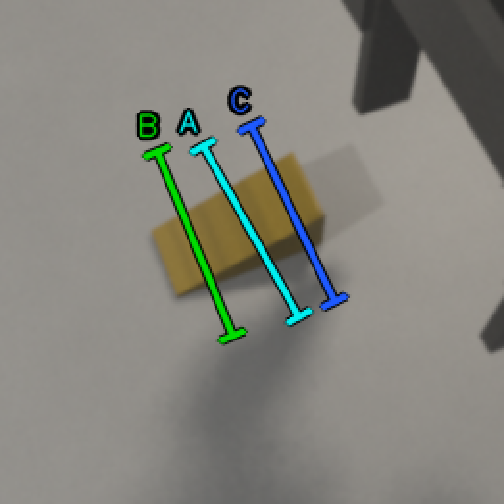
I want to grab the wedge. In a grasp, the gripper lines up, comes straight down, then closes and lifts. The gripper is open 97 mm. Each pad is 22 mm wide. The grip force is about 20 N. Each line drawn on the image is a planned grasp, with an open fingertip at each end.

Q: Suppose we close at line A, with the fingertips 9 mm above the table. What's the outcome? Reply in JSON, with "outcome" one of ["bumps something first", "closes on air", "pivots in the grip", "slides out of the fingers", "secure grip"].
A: {"outcome": "secure grip"}
